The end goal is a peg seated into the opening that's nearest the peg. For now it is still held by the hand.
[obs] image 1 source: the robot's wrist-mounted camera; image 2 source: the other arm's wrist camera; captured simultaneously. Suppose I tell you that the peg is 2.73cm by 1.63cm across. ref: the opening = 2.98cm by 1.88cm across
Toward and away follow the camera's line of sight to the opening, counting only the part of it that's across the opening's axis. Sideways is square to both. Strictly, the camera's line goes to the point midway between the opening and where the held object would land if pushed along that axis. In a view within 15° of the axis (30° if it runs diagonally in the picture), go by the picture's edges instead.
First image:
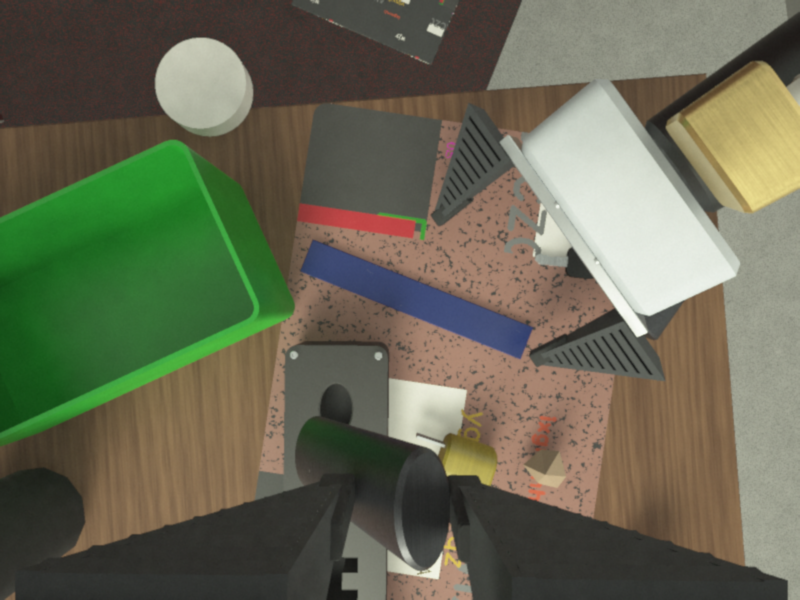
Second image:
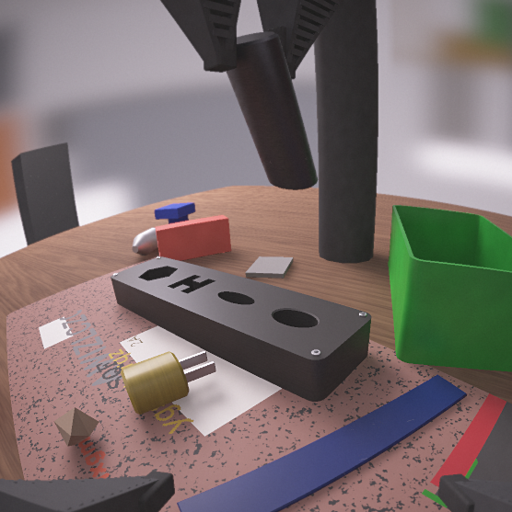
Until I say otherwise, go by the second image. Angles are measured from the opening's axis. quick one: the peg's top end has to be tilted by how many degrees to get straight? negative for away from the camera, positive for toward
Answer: -31°

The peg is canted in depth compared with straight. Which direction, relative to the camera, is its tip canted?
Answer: Away from the camera

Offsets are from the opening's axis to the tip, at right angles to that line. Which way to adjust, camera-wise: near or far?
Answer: Far.

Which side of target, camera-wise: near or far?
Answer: Near.

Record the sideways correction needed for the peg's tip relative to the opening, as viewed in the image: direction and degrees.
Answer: Left, 13°
